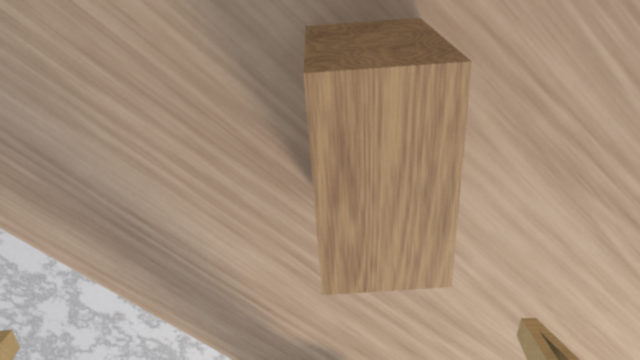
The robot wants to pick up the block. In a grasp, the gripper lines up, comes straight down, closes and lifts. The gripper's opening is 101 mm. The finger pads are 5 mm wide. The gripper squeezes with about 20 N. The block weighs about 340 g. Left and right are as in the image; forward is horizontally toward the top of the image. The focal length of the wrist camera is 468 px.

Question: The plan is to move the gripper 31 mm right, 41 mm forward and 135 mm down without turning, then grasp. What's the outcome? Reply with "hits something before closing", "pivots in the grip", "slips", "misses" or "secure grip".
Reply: misses
